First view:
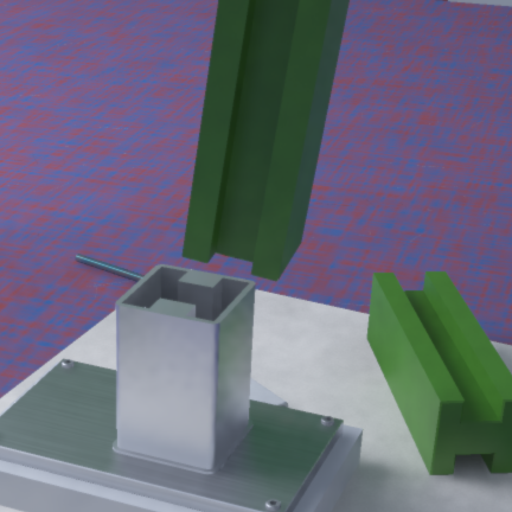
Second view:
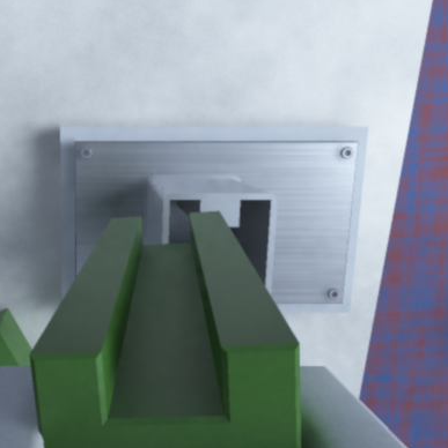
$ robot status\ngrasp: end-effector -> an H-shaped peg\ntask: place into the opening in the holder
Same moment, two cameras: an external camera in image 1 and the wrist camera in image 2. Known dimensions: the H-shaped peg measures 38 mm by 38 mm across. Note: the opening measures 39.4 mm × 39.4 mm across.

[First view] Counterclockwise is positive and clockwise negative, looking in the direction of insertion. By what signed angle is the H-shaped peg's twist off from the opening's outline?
+5°
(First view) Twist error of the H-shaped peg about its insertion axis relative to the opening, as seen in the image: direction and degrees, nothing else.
counterclockwise 5°
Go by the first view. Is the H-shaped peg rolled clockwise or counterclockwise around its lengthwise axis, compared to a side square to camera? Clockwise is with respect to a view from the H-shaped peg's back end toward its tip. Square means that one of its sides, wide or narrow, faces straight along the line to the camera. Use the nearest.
Clockwise
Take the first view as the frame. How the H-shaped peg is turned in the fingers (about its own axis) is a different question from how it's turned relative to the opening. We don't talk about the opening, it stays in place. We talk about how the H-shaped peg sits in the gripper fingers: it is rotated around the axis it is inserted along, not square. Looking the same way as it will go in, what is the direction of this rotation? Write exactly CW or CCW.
CCW
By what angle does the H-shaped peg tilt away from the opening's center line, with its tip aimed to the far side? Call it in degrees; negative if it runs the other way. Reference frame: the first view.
2
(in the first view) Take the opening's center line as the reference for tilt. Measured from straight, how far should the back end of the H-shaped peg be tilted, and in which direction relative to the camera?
2°, away from the camera
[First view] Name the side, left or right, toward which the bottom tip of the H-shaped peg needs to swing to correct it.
right
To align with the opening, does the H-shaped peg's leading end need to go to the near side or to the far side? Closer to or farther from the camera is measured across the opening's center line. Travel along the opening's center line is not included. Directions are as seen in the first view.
Far side
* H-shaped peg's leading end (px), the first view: (242, 251)
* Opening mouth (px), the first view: (186, 292)
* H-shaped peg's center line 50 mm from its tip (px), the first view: (263, 128)
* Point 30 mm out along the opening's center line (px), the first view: (188, 222)
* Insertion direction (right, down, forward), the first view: [0.00, 0.86, 0.51]
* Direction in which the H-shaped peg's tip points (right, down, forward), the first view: [-0.11, 0.83, 0.55]
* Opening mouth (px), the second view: (218, 249)
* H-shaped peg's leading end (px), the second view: (168, 266)
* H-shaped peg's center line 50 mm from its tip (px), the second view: (168, 305)
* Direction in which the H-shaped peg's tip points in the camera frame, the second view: [0.12, -0.23, 0.97]
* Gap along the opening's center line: 21 mm
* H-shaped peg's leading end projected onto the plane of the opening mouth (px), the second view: (161, 254)
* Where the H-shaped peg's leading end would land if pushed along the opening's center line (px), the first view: (240, 300)
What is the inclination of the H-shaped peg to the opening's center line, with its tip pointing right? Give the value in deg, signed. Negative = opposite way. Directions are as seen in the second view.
7
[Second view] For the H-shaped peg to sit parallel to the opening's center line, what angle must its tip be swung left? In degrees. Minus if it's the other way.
7
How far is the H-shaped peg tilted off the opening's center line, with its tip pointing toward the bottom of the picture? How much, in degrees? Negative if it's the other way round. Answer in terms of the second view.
0
